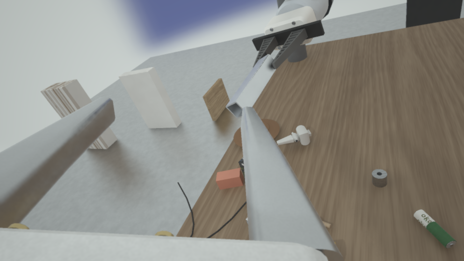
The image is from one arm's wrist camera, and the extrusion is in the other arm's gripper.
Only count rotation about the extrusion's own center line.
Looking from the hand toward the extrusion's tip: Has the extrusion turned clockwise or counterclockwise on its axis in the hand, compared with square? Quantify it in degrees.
Clockwise, 17°
